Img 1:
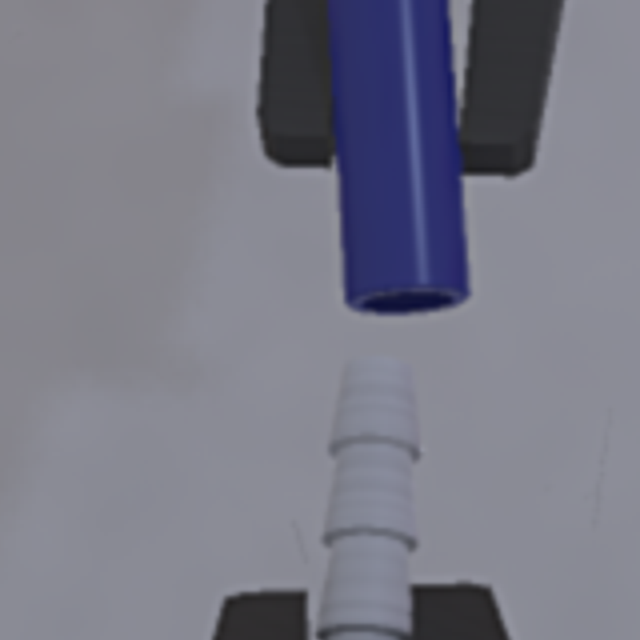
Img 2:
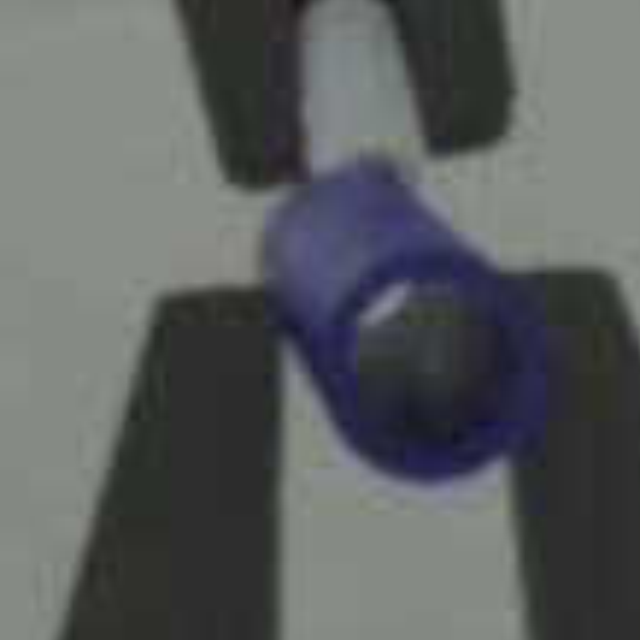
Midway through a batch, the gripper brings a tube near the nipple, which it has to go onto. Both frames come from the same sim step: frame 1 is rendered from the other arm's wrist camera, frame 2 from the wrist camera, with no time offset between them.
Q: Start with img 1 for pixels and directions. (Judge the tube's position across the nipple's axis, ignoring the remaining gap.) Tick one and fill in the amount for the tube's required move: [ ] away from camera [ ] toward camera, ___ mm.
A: Toward camera, 1 mm
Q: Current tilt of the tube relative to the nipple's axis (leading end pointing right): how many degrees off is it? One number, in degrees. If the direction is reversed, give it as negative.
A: 6
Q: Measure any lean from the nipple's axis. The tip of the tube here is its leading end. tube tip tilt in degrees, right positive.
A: 6
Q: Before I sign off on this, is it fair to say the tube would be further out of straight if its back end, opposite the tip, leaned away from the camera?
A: No
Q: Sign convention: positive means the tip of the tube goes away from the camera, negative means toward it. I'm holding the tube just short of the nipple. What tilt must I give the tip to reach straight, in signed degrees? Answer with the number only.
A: -14
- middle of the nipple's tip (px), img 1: (378, 371)
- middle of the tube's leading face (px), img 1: (407, 302)
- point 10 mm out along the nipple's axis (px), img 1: (384, 256)
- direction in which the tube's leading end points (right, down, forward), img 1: [0.06, 0.96, -0.29]
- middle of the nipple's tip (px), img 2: (372, 192)
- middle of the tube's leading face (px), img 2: (347, 260)
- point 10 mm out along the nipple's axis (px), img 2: (384, 262)
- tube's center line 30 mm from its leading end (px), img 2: (432, 365)
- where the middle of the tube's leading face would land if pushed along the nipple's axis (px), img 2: (341, 215)
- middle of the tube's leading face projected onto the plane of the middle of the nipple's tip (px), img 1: (404, 377)
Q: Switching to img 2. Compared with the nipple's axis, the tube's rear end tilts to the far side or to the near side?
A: near side
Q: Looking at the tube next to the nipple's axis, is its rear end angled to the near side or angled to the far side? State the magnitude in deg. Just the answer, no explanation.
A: near side, 14°
